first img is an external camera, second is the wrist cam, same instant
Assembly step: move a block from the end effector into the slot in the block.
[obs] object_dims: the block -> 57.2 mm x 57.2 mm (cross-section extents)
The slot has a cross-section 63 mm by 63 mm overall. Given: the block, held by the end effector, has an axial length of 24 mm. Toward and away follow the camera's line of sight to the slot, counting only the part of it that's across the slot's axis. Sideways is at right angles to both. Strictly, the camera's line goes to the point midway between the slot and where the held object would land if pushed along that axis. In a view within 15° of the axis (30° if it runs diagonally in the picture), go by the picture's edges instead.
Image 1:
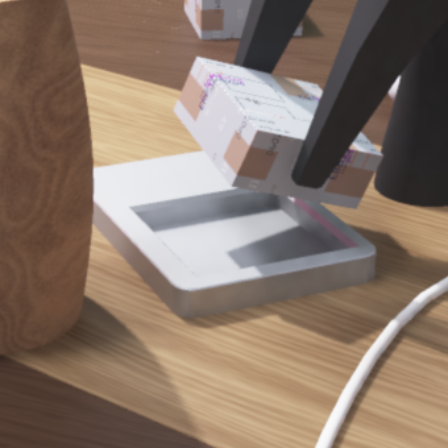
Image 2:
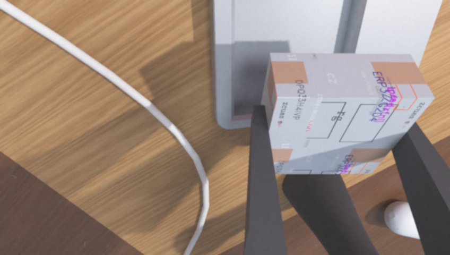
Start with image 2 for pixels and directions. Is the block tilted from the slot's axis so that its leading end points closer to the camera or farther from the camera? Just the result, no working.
Closer

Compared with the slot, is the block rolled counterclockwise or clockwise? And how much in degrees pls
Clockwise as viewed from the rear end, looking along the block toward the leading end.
0°

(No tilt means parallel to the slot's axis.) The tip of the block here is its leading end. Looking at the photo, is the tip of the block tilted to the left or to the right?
To the right.

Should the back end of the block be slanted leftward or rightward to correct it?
It should be slanted rightward.

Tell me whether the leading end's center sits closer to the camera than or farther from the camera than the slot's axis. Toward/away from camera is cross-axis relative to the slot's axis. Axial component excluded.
Farther

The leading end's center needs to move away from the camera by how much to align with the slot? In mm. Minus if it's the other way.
-12.1
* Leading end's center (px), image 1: (263, 159)
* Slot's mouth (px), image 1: (240, 225)
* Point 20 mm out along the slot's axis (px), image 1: (242, 178)
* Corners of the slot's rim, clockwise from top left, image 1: (134, 207), (276, 183), (352, 244), (199, 274)
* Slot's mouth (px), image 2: (295, 59)
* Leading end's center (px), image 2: (321, 100)
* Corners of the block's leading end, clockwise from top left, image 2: (270, 52), (410, 53), (358, 135), (255, 135)
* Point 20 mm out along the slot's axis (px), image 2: (311, 75)
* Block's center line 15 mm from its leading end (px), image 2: (328, 125)
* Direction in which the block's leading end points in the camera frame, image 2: [-0.02, -0.80, 0.59]
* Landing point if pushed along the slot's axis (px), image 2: (301, 79)
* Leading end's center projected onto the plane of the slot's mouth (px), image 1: (261, 215)
